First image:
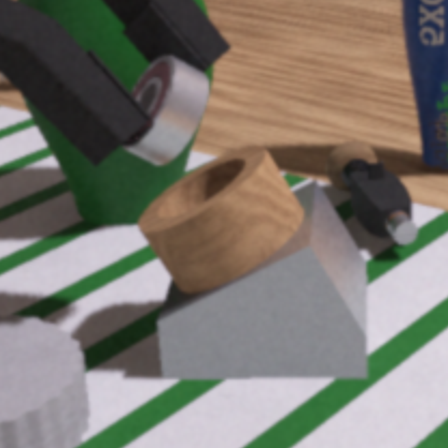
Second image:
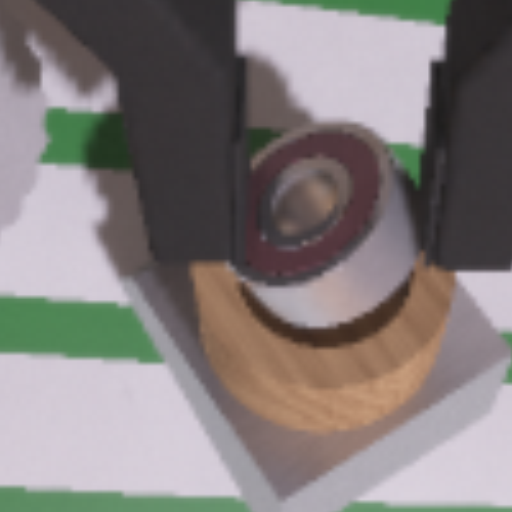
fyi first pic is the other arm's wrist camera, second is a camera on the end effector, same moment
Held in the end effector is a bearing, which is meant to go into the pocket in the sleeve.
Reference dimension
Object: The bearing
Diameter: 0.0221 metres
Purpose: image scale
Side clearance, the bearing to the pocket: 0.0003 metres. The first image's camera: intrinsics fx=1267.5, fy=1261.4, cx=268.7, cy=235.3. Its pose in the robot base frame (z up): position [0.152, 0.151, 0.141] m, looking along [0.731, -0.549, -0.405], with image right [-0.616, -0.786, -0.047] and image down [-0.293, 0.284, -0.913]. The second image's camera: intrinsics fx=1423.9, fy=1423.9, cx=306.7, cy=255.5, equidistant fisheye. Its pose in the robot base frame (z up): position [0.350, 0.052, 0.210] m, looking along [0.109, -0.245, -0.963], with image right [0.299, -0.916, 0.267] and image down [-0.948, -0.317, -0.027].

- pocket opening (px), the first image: [201, 187]
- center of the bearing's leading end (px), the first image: [179, 118]
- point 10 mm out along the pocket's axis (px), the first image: [177, 150]
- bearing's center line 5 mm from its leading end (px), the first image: [159, 108]
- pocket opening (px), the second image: [324, 264]
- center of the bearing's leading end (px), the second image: [339, 241]
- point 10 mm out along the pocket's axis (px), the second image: [326, 229]
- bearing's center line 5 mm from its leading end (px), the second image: [318, 218]
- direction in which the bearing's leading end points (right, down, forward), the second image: [0.47, 0.51, 0.72]
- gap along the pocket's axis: 16.5 mm
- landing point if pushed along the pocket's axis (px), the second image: [335, 299]
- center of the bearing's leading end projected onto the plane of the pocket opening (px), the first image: [218, 180]

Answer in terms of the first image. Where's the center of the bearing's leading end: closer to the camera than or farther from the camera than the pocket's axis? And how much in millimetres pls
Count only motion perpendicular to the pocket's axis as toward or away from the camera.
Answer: 2.9 mm closer

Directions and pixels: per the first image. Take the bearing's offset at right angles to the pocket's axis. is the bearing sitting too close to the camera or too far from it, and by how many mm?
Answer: too close to the camera, 2.9 mm

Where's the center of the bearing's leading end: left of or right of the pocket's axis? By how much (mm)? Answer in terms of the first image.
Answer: 4.0 mm right

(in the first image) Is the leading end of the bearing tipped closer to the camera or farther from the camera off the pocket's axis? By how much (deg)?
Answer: 13° farther

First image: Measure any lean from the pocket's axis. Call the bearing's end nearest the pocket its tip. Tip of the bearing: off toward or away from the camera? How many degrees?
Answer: Away, 13°

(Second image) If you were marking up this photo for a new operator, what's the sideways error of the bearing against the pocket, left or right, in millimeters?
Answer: Right, 1.6 mm
